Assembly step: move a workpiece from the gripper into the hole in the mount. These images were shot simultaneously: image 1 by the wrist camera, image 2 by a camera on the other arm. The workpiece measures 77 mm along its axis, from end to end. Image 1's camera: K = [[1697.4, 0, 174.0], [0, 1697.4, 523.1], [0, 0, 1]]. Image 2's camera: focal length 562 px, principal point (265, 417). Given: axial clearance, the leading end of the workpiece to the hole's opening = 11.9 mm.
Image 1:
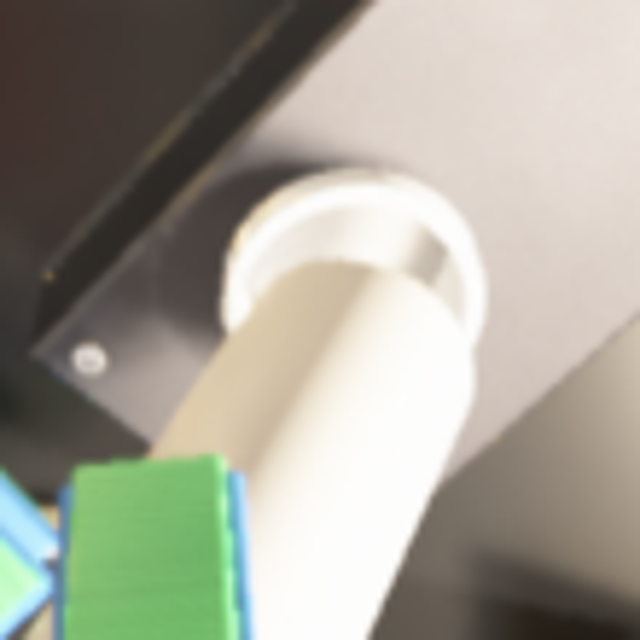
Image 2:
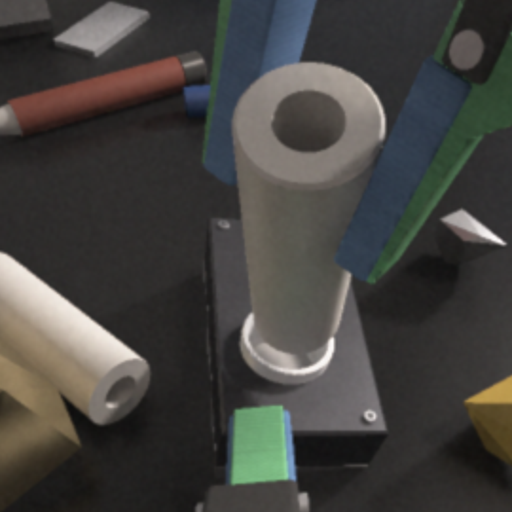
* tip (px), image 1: (353, 363)
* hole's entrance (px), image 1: (353, 308)
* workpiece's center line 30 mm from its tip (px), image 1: (266, 522)
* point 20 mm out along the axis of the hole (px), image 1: (366, 392)
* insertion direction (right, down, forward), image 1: [0.02, -0.56, 0.83]
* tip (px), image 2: (296, 313)
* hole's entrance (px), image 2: (288, 336)
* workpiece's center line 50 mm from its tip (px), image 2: (302, 214)
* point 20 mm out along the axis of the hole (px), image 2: (301, 291)
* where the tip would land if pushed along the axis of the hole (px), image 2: (289, 339)
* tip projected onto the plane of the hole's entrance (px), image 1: (346, 315)
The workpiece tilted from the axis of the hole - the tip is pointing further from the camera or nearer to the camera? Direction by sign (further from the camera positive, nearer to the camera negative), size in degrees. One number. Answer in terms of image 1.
-1
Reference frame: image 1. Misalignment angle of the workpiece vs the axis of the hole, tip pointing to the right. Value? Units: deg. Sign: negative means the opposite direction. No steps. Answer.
21
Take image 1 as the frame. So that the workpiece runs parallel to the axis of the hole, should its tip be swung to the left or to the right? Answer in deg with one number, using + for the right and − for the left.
-21
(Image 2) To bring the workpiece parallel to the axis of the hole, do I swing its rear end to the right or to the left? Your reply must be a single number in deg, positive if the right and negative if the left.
5
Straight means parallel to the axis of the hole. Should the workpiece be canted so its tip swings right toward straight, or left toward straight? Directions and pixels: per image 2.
Left
